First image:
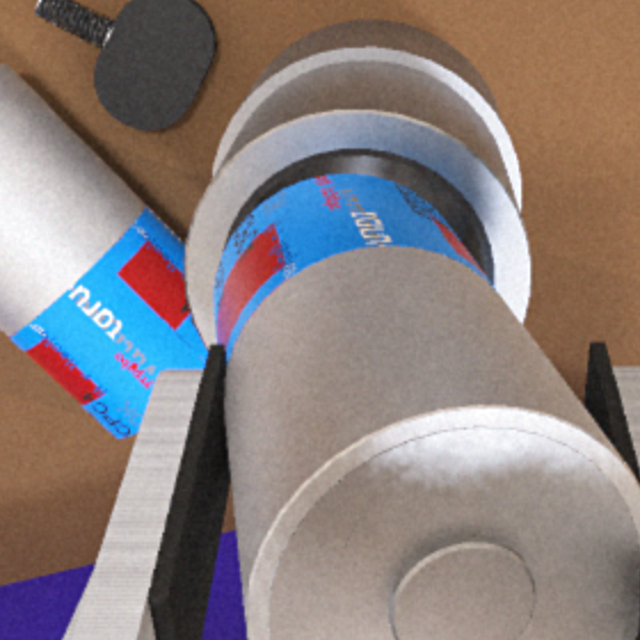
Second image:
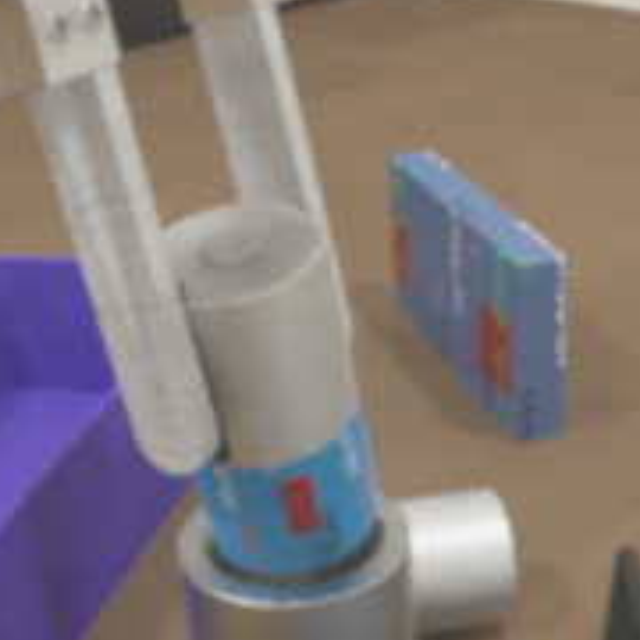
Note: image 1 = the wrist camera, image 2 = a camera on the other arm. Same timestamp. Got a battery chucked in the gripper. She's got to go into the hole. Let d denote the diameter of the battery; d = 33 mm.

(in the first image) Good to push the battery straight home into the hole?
Not yet. Tilt the battery's rear end 12 degrees left, pivoting on its tip. Move the battery 1.9 mm right and 0.8 mm toward the camera. Then guide it straight in.
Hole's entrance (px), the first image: (357, 280)
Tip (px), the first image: (341, 294)
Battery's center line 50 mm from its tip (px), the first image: (428, 516)
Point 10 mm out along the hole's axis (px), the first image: (354, 311)
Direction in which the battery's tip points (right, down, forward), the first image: [-0.19, -0.31, 0.93]
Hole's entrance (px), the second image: (292, 535)
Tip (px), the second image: (294, 516)
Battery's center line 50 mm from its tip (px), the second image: (244, 303)
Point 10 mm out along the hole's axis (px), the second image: (289, 491)
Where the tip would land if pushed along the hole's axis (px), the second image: (295, 530)
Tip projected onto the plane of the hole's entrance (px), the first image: (342, 284)

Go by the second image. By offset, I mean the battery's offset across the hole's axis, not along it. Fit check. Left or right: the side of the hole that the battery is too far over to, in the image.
Right
